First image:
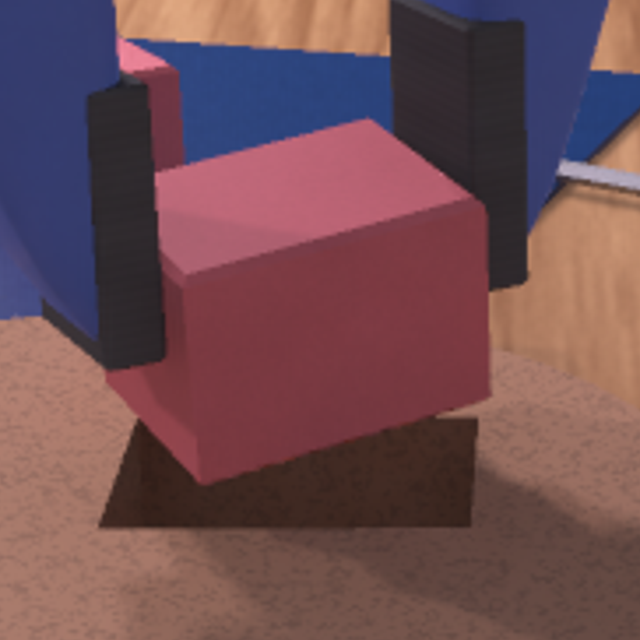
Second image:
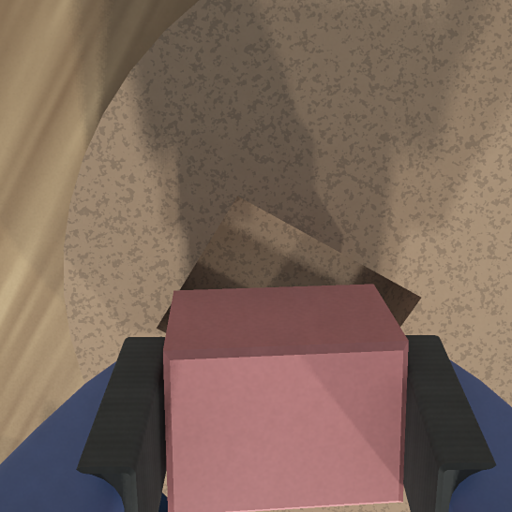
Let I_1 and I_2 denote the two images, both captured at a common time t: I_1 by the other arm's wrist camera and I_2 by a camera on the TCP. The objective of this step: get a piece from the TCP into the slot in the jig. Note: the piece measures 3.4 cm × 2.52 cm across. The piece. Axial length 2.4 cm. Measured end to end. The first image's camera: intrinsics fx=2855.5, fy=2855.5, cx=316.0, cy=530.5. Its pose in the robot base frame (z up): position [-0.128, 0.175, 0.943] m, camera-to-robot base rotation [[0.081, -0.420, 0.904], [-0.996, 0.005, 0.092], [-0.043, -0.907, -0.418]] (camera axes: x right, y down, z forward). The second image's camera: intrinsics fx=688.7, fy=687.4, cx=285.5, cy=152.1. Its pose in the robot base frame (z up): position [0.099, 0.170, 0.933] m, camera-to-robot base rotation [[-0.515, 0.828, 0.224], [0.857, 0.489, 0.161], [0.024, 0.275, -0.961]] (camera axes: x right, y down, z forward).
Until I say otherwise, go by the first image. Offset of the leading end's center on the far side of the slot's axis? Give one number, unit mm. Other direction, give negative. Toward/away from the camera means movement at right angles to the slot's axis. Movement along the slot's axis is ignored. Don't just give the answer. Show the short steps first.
The first image: leading end at [296, 396], slot at [295, 470]
The second image: leading end at [274, 354], slot at [288, 312]
Let g be the gap along the axis, d the offset away from the first image's camera, and s the offset to the right in the first image
s ≈ 0.5 mm
In the first image it looks 7.9 mm out along the axis: 0.92 g + 0.4 d = 7.9
In the second image it looks 6.8 mm out along the axis: 0.49 g + 0.77 d - 0.41 s = 6.8
Solving: g = 6.4 mm, d = 5.0 mm
Final answer: 5.0
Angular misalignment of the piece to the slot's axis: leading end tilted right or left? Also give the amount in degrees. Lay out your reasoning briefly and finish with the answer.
Leading end at [296, 396]
20 mm back along its center line: [284, 229]
If it were straight, that would be at [287, 219]
The difference has a component of 3.6 px left
At about 9.58 px/mm, that's 3.6 / 9.58 = 0.4 mm
Its tail end leans asin(0.4 / 20) = 1° that way, so its leading end points right
Final answer: Right, 1°
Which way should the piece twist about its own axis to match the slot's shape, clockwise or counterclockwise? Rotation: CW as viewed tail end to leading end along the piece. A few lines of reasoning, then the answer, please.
Across its leading end, its midline runs from [160, 436] to [427, 358]
Matched to the slot, that would run from [149, 398] to [445, 394]
So it's rolled about 31° counterclockwise
Final answer: Clockwise
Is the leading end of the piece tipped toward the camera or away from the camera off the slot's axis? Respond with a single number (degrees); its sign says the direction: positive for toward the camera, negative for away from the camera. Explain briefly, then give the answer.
If it were straight, the piece would be seen about 68° from end-on
It's seen about 61° from end-on
Its tail end leans 68 - 61 = 7° toward the camera, so its leading end points away from the camera
Final answer: -7
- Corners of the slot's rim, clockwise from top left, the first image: [136, 418], [479, 416], [470, 527], [96, 529]
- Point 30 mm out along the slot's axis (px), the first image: [281, 202]
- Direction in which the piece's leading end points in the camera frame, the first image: [0.06, 0.85, 0.53]
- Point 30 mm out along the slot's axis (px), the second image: [294, 420]
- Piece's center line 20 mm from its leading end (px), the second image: [285, 416]
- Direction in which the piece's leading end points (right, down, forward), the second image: [-0.09, -0.17, 0.98]
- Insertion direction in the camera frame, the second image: [-0.02, -0.27, 0.96]
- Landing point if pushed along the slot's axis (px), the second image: [274, 334]
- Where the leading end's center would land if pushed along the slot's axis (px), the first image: [299, 451]
